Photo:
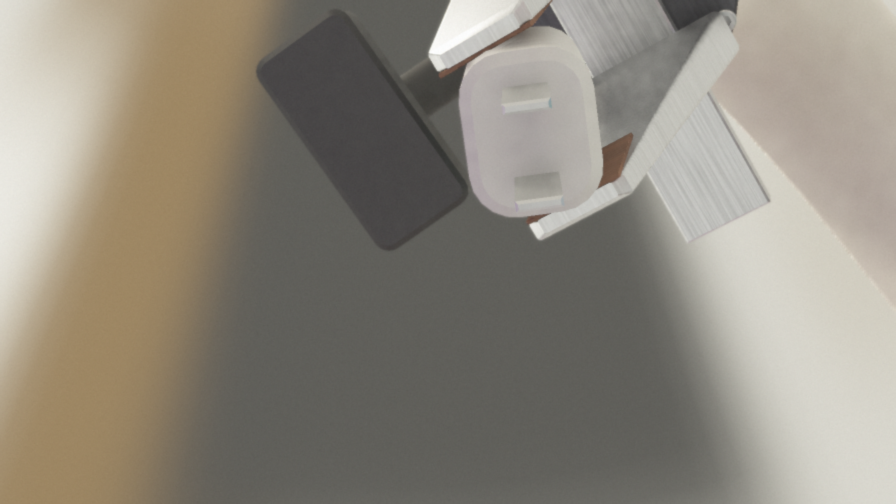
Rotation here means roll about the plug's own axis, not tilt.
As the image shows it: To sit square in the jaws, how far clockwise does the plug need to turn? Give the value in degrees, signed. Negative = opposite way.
-23
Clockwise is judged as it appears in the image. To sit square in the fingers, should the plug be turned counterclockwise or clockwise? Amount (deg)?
counterclockwise, 23 deg
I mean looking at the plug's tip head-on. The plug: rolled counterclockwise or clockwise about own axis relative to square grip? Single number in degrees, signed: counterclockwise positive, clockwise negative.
-23
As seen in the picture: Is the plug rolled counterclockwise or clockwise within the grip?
clockwise
